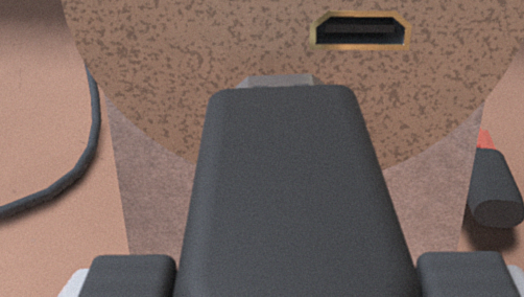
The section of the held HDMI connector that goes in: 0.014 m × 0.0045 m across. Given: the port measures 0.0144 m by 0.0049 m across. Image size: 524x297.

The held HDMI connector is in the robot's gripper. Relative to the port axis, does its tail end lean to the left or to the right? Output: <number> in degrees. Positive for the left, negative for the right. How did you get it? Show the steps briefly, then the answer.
Leading end at (280, 86)
30 mm back along its center line: (290, 221)
If it were straight, that would be at (277, 226)
The difference has a component of 14.1 px to the right
At about 9.42 px/mm, that's 14.1 / 9.42 = 1.5 mm
Its tail end leans asin(1.5 / 30) = 3° that way, so its leading end points to the left
Final answer: -3
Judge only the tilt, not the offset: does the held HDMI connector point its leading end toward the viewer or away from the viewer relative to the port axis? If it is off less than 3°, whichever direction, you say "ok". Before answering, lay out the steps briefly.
If it were straight, the held HDMI connector would be seen about 29° from end-on
It's seen about 28° from end-on
Its tail end leans 29 - 28 = 1° toward the viewer, so its leading end points away from the viewer
Final answer: ok
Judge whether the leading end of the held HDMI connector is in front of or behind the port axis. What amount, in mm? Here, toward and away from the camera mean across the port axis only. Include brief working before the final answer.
Leading end at (280, 86), port at (360, 30)
Gap along the axis ≈ 6.4 mm
Pushed straight in, it lands at (280, 68)
Its miss has a component of 27.0 px away from the viewer
Scale that way ≈ 5.49 px/mm
Offset = 27.0 / 5.49 = 4.9 mm
Final answer: behind, 4.9 mm
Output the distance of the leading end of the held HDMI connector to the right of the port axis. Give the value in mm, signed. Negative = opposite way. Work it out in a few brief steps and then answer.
Leading end at (280, 86), port at (360, 30)
Gap along the axis ≈ 6.4 mm
Pushed straight in, it lands at (280, 68)
Its miss has a component of 84.1 px to the left
Scale that way ≈ 6.09 px/mm
Offset = 84.1 / 6.09 = 13.8 mm
Final answer: -13.8
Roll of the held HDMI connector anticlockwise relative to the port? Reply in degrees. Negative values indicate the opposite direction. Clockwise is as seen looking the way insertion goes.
+2
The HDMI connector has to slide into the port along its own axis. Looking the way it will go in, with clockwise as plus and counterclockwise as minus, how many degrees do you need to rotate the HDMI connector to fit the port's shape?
+2°
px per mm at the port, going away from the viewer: 5.7
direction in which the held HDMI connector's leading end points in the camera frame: [-0.03, -0.40, 0.92]
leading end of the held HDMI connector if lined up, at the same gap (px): (365, 47)
